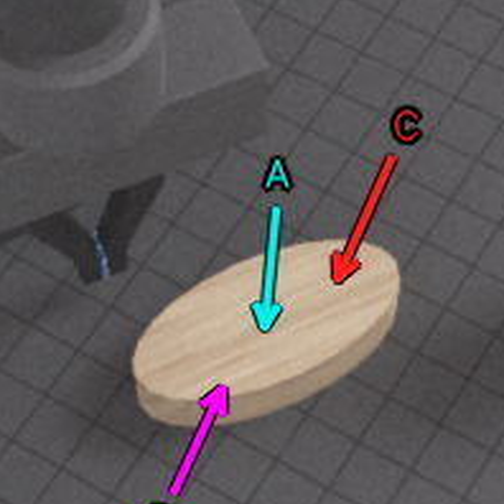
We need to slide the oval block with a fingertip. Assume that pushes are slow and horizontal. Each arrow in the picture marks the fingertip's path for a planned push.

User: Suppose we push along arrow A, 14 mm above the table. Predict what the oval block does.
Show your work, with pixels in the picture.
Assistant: The push goes from (276, 209) to (264, 326).
In the picture, it goes mostly down.
The center of mass is at (267, 332).
The push's line passes through the center of mass.
Pushing down, through the center of mass, slides it with almost no turn.
Answer: It slides along with almost no turn.
